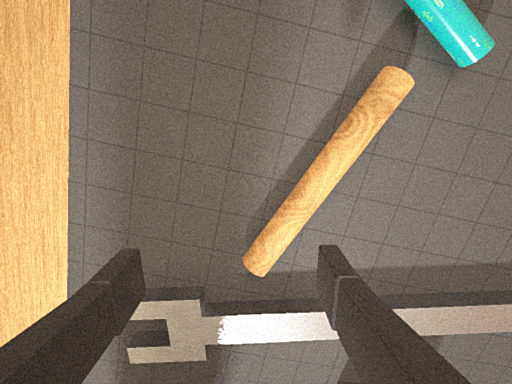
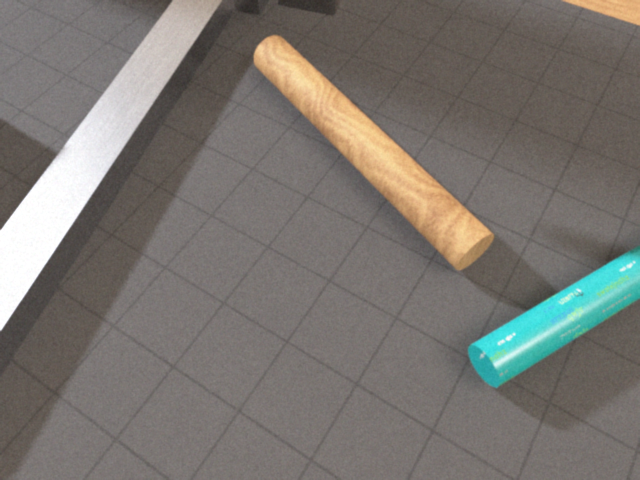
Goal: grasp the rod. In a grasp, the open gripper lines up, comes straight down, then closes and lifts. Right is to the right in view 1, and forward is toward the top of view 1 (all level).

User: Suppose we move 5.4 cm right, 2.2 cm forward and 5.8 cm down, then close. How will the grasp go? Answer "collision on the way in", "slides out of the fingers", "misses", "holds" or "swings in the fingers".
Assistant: holds
